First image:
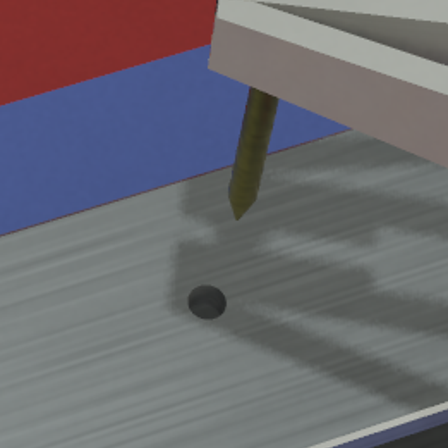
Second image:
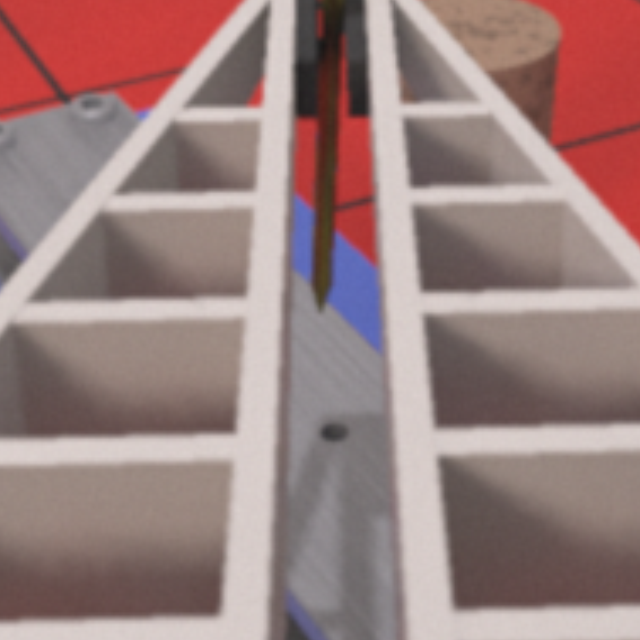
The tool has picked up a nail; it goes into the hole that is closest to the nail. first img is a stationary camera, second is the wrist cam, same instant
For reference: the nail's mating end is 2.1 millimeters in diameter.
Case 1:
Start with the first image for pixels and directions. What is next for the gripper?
Swing the nail's upper end 3° toward the viewer, pivoting on its tip. Move the nail 1 mm to the left and 1 mm away from the viewer. Then slide it straight in.
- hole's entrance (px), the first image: [207, 302]
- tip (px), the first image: [237, 218]
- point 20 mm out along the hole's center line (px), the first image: [235, 172]
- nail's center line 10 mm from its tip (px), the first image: [254, 141]
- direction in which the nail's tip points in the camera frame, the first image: [-0.02, 0.59, 0.81]
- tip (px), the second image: [320, 312]
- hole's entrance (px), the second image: [334, 432]
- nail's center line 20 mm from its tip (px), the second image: [327, 131]
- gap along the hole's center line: 15 mm
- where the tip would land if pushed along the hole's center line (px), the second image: [324, 437]
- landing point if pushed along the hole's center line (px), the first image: [214, 315]
